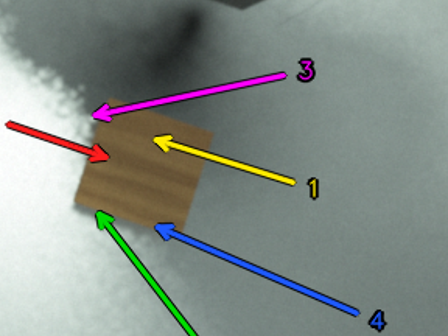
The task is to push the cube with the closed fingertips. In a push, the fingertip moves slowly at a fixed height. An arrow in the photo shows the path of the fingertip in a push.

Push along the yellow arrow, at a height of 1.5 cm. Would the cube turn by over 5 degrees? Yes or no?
Yes
